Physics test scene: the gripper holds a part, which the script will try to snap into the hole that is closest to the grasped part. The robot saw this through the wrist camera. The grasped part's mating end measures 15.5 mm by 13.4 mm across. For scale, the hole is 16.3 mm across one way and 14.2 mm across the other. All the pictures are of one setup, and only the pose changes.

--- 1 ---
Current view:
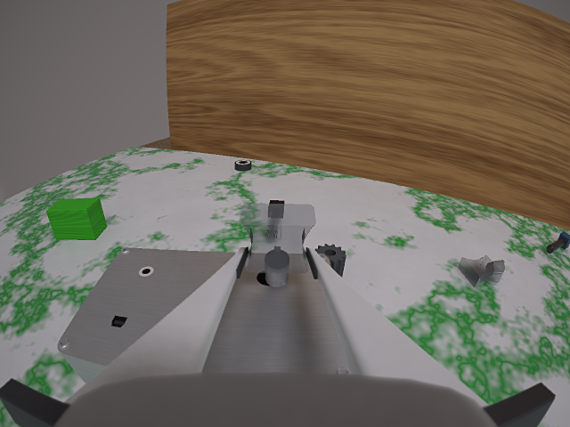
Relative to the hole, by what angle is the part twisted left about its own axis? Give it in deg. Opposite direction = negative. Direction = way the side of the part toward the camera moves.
0
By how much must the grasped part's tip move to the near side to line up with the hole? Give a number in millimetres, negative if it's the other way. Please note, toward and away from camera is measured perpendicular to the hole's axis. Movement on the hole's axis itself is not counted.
-3.4
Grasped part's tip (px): (276, 278)
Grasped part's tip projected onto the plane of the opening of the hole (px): (276, 281)
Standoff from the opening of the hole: 2.3 mm

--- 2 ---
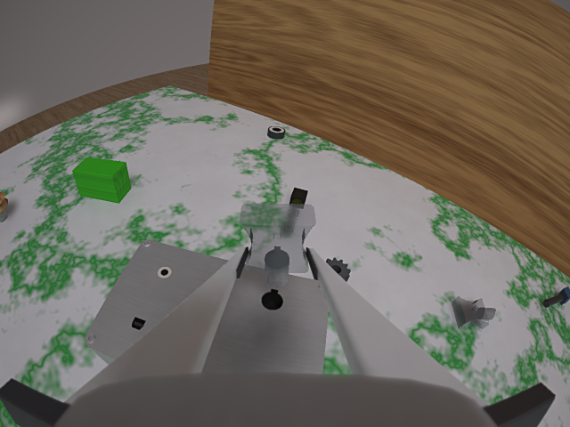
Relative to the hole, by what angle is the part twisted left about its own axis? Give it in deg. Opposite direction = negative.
-10
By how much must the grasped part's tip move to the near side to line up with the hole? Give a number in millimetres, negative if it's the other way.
-3.1
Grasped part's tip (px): (276, 278)
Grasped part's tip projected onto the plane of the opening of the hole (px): (271, 304)
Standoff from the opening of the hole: 30.6 mm

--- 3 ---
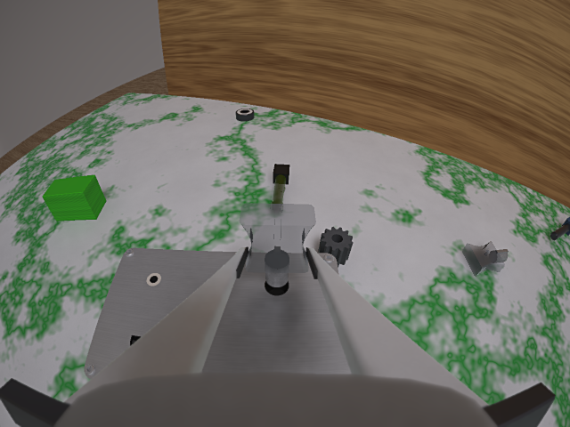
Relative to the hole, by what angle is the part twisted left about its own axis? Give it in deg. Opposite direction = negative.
0
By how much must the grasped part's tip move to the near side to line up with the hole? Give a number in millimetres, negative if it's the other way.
0.0
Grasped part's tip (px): (276, 278)
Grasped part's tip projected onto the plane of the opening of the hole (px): (276, 285)
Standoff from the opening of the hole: 7.5 mm

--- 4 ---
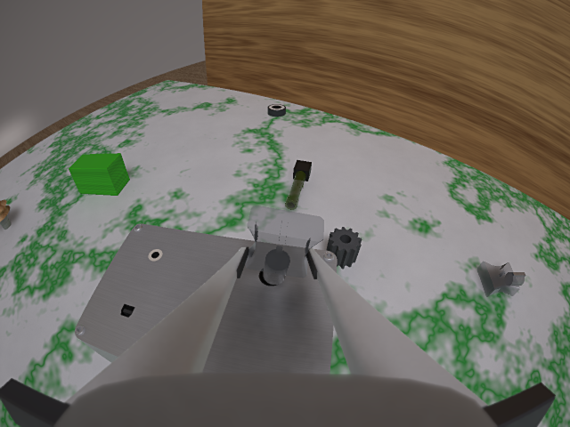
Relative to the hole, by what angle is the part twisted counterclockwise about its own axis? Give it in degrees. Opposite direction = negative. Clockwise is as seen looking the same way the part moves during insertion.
3
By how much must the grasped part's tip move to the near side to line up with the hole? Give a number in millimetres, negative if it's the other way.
-1.4
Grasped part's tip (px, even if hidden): (274, 275)
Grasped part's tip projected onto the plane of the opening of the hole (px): (274, 277)
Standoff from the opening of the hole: 2.6 mm

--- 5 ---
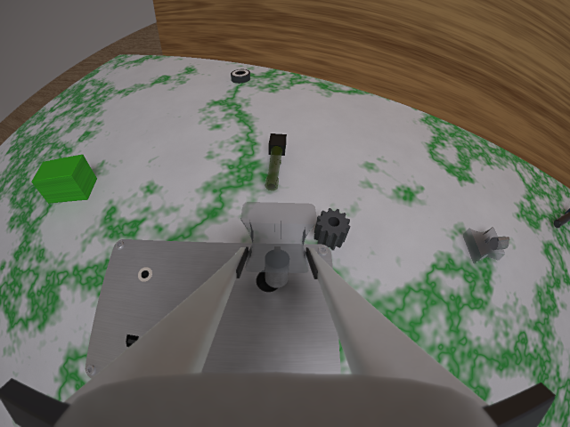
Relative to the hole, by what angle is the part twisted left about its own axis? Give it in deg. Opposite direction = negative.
0
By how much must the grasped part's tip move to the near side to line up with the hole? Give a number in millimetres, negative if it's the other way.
-0.4
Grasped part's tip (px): (276, 278)
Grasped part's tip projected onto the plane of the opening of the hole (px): (276, 280)
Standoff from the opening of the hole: 3.0 mm

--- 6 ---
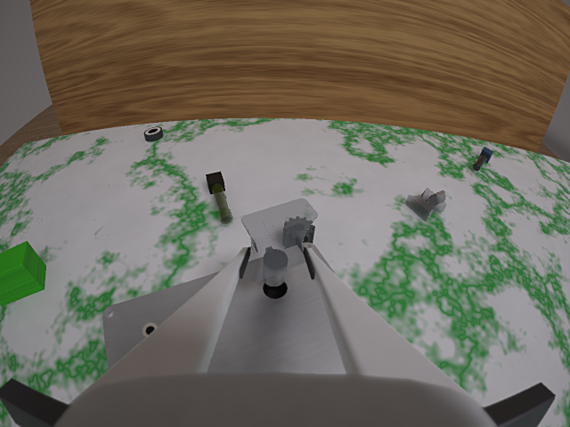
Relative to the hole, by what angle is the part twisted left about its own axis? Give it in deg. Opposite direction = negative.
-3
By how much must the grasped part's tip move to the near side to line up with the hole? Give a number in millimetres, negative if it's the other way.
2.2
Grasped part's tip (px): (273, 277)
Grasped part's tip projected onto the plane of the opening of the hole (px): (273, 285)
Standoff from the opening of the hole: 8.6 mm

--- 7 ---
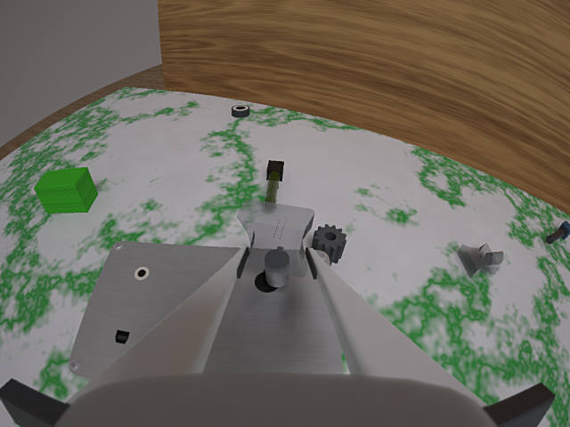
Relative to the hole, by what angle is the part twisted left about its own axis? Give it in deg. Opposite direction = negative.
13
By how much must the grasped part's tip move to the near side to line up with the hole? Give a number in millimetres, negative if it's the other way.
1.2
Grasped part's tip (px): (277, 278)
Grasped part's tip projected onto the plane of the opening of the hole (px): (277, 280)
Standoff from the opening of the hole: 2.4 mm

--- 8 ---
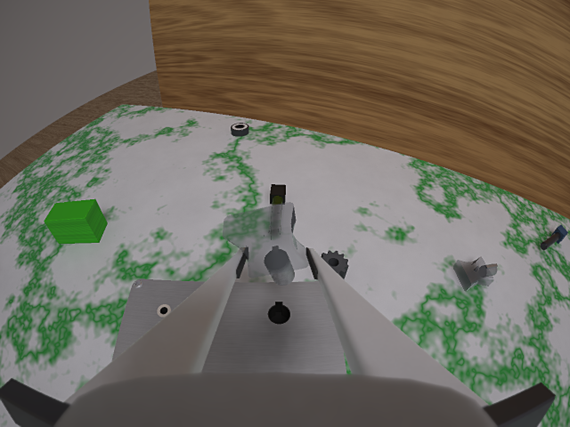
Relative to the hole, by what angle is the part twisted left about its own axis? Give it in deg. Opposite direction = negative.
-2
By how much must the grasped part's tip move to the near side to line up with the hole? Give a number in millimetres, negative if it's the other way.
9.5
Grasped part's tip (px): (284, 276)
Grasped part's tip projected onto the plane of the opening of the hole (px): (282, 301)
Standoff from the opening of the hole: 31.5 mm
